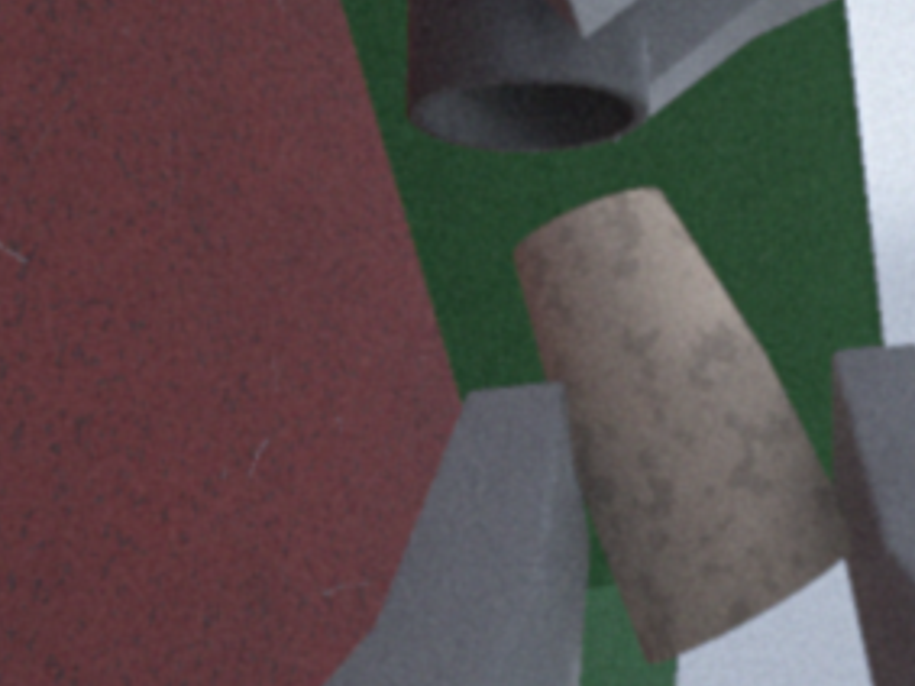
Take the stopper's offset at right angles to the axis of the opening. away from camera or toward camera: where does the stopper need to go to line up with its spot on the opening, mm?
away from camera, 3.4 mm
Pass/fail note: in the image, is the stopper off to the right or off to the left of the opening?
Off to the right
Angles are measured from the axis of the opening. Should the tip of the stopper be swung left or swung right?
It should be swung right.
